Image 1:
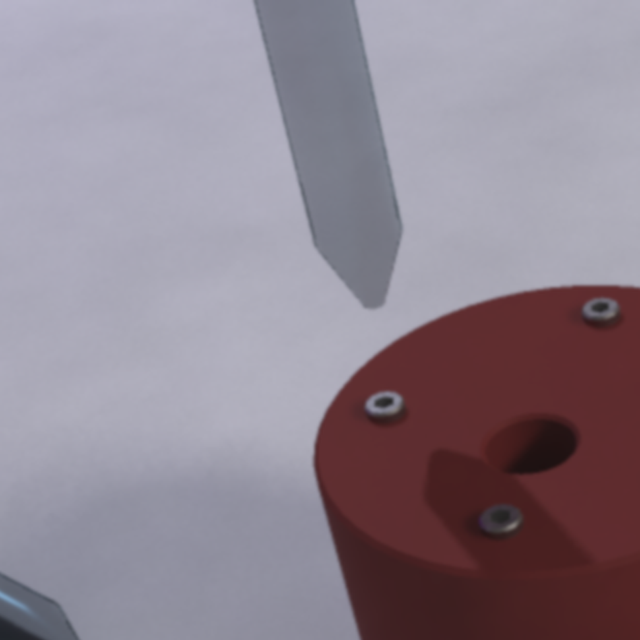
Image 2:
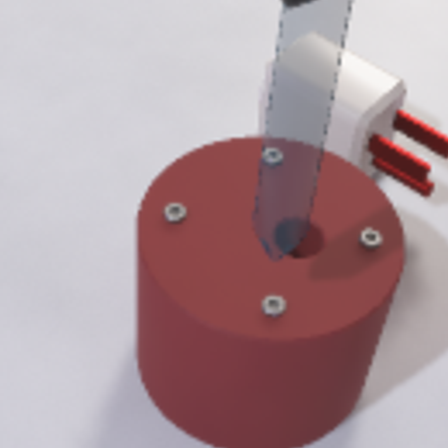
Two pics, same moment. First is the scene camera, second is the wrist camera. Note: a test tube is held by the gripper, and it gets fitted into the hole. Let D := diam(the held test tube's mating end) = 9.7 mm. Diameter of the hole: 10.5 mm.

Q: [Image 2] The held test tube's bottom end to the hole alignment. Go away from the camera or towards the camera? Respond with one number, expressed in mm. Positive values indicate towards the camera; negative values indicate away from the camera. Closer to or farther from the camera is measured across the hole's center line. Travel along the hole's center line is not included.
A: -18.1

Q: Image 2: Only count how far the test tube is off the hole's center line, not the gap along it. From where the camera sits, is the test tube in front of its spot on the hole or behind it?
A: in front

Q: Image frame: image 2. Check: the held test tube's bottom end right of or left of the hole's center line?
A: Left
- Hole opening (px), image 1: [530, 443]
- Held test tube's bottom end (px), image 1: [373, 303]
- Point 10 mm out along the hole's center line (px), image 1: [517, 370]
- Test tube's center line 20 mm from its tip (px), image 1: [336, 141]
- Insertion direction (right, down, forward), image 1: [0.08, 0.75, 0.65]
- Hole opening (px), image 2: [298, 237]
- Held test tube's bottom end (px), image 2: [275, 256]
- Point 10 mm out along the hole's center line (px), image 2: [305, 204]
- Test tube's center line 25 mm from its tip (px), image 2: [291, 158]
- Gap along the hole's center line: 14.2 mm
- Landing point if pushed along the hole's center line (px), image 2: [267, 303]
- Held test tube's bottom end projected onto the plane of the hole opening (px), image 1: [398, 406]

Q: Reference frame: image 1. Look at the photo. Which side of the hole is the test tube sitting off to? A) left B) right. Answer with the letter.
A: A

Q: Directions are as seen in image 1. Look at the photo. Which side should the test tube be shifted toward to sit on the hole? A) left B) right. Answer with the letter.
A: B
